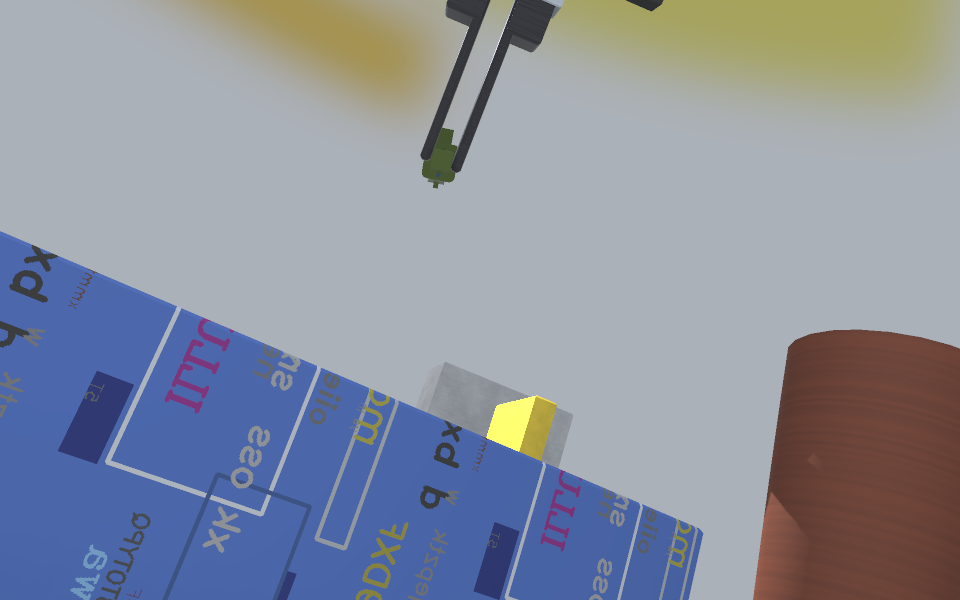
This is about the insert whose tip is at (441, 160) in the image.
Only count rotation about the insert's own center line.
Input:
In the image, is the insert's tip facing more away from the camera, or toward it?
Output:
toward
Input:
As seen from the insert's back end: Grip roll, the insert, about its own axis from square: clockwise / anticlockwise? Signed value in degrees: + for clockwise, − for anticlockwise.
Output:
10.8
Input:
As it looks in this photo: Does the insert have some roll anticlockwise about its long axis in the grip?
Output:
yes
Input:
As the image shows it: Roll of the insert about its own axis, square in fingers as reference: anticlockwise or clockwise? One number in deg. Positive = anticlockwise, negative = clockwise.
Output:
10.8
